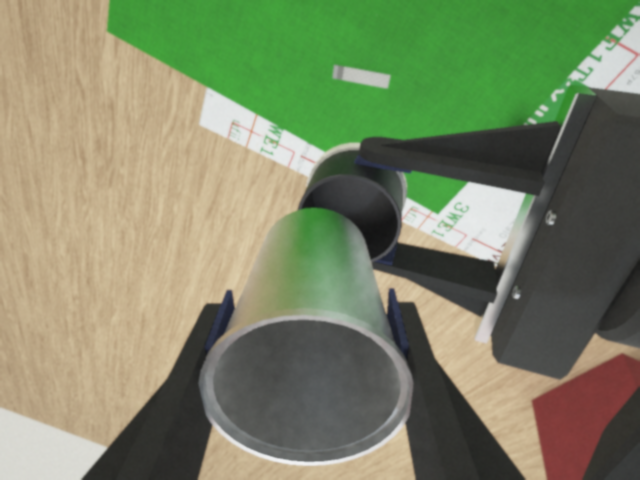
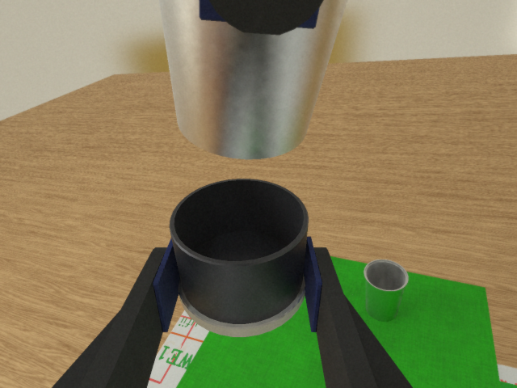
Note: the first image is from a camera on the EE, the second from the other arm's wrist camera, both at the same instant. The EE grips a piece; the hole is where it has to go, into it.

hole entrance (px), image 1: [347, 223]
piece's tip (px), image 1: [314, 256]
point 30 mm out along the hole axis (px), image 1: [335, 270]
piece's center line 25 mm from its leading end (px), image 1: [311, 301]
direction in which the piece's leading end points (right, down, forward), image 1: [0.02, -0.48, 0.88]
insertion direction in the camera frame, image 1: [0.19, -0.55, 0.81]
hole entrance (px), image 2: [239, 214]
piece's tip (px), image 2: [243, 119]
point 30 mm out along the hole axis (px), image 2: [234, 119]
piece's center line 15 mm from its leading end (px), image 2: [247, 65]
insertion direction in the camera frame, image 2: [0.01, 0.83, 0.56]
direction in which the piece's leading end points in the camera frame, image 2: [-0.10, 0.72, 0.69]
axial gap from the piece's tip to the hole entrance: 26.7 mm
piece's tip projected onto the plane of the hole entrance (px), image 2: [246, 198]
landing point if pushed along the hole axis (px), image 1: [328, 216]
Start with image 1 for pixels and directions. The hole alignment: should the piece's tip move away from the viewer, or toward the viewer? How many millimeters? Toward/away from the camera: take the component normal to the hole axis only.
0.6 mm away
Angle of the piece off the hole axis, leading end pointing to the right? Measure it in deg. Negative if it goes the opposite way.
-8
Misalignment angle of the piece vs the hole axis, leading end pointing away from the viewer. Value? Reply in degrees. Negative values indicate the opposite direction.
8
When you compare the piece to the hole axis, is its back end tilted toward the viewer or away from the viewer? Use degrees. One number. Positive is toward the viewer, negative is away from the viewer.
8
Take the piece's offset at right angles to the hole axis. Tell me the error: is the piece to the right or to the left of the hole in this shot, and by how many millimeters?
To the left, 8.3 millimeters
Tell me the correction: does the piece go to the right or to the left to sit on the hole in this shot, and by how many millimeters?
To the right, 8.3 millimeters
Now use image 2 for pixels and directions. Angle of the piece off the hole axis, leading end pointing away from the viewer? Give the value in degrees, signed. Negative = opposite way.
10
